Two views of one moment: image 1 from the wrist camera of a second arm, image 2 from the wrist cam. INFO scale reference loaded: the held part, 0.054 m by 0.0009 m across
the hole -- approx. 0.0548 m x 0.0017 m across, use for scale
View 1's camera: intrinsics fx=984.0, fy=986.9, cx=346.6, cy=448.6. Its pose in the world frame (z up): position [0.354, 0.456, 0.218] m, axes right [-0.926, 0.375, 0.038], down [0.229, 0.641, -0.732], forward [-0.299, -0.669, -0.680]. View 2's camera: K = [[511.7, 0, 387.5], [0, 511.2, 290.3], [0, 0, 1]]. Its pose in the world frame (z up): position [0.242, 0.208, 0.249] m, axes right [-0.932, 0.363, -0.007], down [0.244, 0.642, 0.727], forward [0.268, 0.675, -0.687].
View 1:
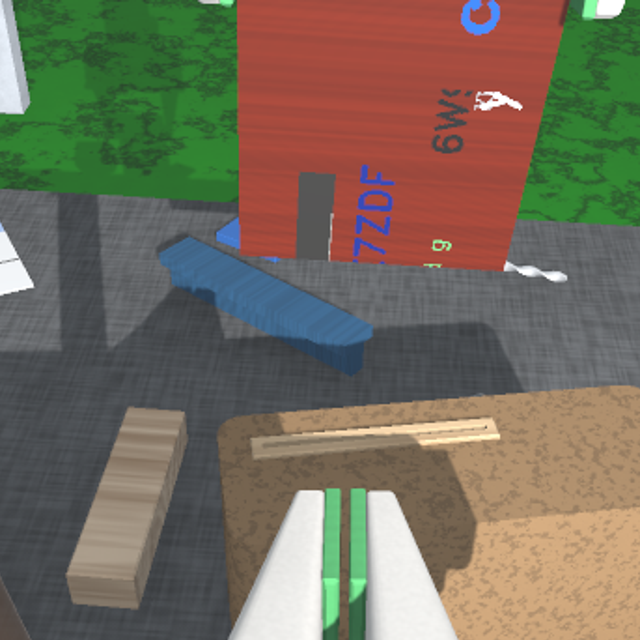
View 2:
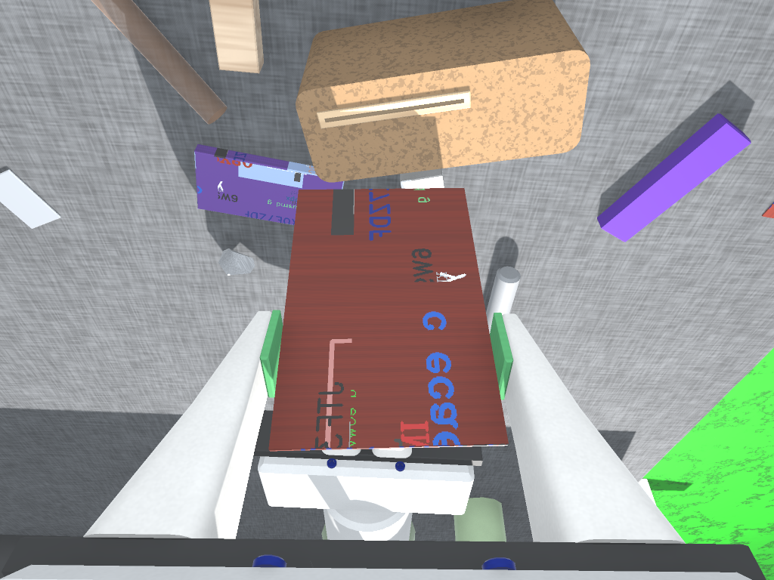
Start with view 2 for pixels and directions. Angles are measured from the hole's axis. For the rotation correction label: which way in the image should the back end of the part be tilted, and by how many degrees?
Left, 2.1°

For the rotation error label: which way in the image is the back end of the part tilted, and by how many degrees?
Right, 2.1°

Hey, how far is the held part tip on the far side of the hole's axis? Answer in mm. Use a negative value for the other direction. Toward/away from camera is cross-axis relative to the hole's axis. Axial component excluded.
2.0

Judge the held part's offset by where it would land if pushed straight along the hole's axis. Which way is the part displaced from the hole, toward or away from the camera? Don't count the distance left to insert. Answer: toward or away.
away

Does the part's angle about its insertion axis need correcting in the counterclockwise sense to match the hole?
Yes.

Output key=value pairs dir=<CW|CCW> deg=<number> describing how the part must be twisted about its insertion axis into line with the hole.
dir=CCW deg=9.3

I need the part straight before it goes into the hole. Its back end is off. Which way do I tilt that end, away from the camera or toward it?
Toward the camera.

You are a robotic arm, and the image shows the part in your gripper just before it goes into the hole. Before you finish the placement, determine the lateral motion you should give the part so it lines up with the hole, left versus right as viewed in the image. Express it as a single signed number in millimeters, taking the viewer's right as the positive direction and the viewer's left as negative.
+3.8 mm
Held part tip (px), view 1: (372, 262)
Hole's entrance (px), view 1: (376, 435)
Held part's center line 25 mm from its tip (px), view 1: (385, 155)
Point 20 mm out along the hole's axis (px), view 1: (381, 370)
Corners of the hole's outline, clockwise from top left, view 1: (264, 443), (483, 424), (484, 429), (265, 447)
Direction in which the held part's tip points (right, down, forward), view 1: [-0.07, 0.65, 0.75]
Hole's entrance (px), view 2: (393, 110)
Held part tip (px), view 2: (381, 189)
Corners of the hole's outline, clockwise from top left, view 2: (326, 118), (462, 98), (462, 103), (327, 122)
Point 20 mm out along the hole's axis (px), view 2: (393, 137)
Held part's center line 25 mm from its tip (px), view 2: (383, 246)
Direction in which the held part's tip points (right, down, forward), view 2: [-0.03, -0.80, 0.60]
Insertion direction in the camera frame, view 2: [0.01, -0.73, 0.69]
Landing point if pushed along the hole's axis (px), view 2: (383, 115)
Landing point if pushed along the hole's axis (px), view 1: (360, 440)

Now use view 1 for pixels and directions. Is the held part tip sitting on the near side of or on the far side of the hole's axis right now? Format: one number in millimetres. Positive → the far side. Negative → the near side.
-2.2

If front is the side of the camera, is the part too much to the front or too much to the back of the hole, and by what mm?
Too much to the front, 2.2 mm.

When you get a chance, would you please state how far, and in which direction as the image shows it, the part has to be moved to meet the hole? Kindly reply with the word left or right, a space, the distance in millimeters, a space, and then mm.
right 3.6 mm

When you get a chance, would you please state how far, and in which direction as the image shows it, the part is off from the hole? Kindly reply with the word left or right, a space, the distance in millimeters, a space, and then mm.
left 3.6 mm
